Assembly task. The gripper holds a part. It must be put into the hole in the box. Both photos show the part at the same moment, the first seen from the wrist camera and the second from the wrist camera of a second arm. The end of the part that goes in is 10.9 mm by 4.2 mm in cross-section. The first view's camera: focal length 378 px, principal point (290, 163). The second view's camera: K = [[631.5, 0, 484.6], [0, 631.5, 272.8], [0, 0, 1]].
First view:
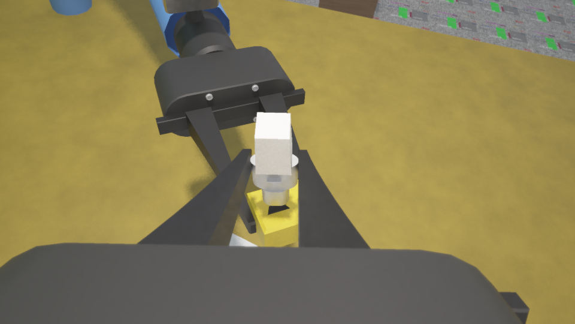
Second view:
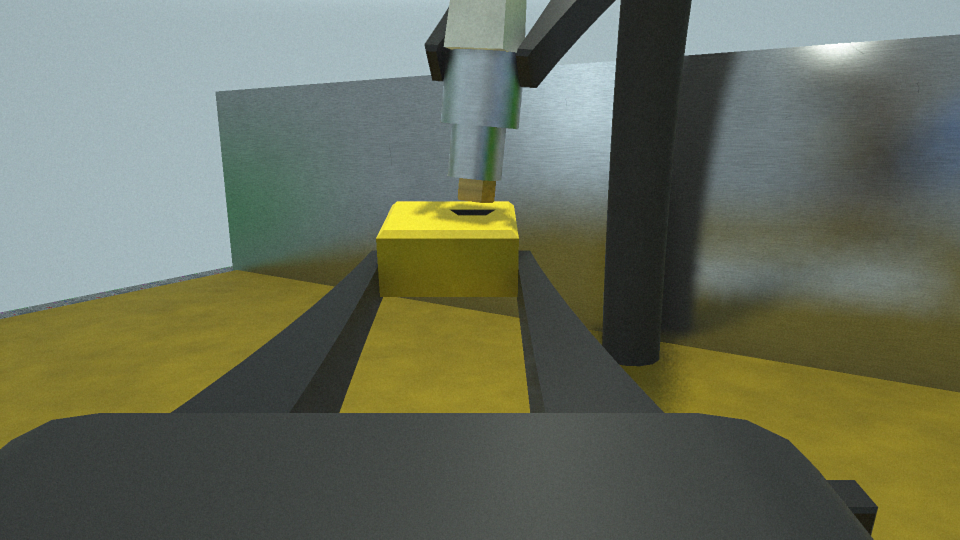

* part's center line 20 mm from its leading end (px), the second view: (478, 124)
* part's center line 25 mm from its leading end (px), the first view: (275, 175)
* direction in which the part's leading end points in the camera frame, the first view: [-0.01, 0.57, 0.82]
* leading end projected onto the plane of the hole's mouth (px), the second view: (472, 214)
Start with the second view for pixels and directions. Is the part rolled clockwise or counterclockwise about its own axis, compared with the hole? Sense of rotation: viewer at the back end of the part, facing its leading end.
clockwise
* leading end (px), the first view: (276, 201)
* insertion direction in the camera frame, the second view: [0.00, 0.93, 0.38]
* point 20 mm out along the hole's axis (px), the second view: (471, 138)
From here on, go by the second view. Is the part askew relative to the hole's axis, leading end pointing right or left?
left
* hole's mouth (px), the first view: (277, 207)
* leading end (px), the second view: (472, 201)
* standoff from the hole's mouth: 3.7 mm
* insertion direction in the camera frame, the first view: [-0.03, 0.72, 0.70]
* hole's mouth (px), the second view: (472, 212)
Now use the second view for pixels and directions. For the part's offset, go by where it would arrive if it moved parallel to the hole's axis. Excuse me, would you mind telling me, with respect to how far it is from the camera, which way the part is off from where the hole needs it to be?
Too near the camera
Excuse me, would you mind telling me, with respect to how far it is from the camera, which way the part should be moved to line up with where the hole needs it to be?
Farther from the camera
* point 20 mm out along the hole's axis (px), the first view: (277, 182)
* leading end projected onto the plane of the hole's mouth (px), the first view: (276, 205)
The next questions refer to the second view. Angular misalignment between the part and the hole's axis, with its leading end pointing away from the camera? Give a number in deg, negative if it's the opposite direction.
-10
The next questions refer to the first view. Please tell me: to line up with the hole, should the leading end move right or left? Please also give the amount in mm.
right, 0.7 mm
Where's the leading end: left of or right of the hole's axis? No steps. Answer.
left
